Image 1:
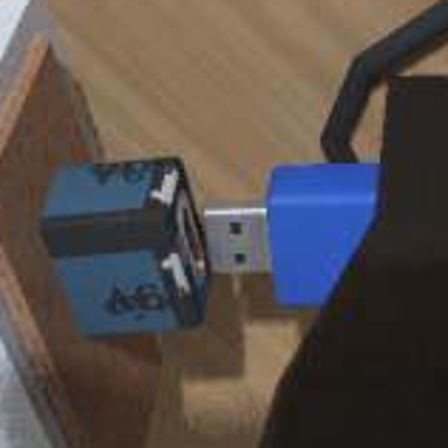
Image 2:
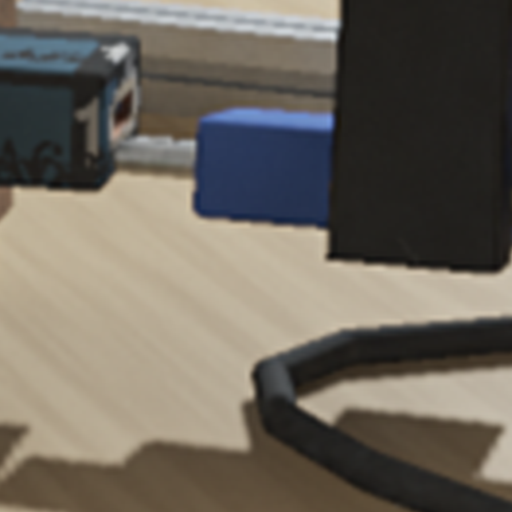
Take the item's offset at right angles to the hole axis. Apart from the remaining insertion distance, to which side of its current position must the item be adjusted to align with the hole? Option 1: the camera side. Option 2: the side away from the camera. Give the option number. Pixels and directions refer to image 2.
2
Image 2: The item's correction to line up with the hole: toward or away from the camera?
Away
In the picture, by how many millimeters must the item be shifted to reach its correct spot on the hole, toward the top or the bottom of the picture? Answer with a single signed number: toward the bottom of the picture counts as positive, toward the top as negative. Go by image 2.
-3.3 mm
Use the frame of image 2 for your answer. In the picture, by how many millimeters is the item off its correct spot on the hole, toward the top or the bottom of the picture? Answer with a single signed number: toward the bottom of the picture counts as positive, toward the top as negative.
+3.3 mm
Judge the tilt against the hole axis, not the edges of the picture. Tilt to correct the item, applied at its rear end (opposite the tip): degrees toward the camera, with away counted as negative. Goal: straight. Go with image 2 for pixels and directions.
-4.1°
